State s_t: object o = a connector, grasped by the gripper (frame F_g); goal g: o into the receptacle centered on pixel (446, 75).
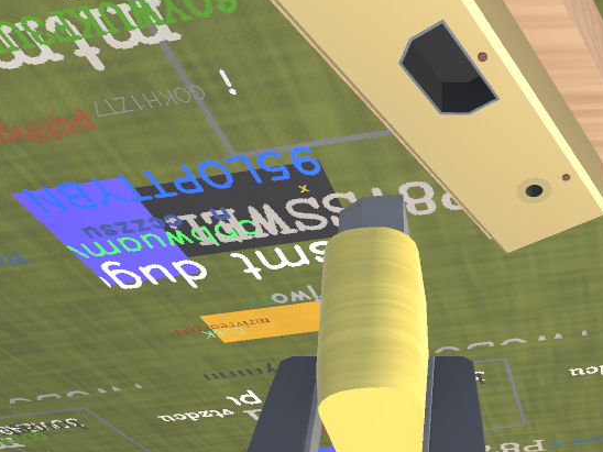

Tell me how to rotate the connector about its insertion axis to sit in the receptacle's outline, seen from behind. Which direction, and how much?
Counterclockwise, 30 degrees
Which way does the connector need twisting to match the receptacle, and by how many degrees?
Counterclockwise, 30°
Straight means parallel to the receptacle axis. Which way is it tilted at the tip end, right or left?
left
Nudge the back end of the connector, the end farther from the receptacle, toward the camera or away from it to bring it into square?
Away from it
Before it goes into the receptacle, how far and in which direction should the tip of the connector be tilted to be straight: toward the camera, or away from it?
2° toward the camera
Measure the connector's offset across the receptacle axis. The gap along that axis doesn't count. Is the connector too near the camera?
No
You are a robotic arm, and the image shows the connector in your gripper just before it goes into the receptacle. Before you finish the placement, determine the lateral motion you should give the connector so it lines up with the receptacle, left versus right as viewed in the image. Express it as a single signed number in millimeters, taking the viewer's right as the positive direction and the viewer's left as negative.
+11.8 mm
